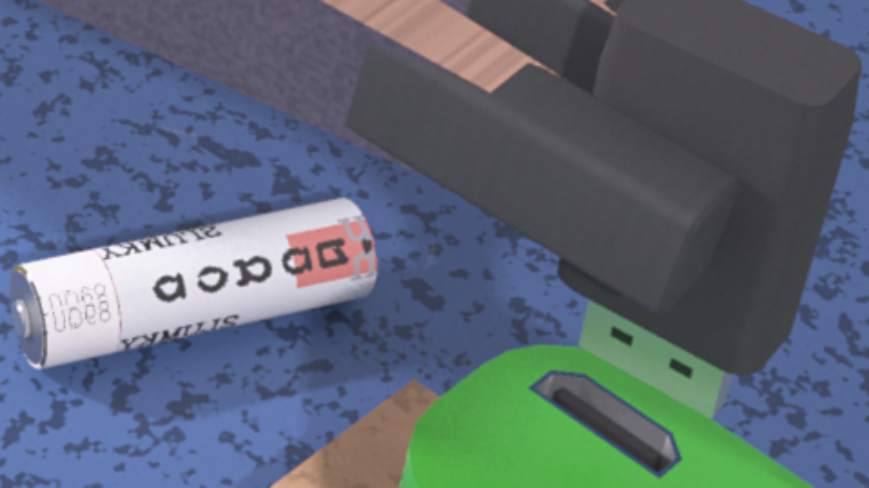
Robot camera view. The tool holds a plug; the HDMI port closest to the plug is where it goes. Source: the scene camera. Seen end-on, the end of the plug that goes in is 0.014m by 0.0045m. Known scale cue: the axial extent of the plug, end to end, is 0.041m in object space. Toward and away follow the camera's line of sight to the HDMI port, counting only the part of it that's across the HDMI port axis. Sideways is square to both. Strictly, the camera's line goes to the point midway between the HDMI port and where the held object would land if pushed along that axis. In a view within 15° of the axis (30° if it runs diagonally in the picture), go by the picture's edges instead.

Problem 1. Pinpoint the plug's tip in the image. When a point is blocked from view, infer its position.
(655,370)
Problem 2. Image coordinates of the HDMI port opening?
(610,417)
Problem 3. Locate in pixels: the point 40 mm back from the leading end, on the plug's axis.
(736,43)
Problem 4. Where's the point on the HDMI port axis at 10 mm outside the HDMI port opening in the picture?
(632,345)
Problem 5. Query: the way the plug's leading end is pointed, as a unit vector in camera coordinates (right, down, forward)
[-0.01, 0.79, 0.62]
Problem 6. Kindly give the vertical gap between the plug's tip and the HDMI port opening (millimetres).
9.4 mm
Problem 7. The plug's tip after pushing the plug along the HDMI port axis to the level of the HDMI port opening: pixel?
(633,438)
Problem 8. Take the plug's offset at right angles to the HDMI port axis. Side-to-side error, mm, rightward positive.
2.6 mm
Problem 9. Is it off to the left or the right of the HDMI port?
right
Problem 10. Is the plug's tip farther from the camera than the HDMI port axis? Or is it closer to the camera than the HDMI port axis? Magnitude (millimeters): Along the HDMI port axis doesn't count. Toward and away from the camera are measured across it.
closer, 1.7 mm
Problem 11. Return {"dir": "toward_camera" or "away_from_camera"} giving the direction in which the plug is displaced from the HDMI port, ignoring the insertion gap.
{"dir": "toward_camera"}
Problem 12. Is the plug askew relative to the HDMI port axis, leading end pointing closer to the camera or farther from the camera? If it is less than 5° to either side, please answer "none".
none
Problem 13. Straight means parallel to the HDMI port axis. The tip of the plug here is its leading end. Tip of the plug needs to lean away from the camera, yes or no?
No
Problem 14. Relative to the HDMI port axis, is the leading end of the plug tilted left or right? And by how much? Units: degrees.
right, 2°
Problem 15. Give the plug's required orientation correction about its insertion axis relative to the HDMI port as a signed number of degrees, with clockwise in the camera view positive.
6°
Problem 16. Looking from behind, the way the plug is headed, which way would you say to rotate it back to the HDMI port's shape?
Clockwise.
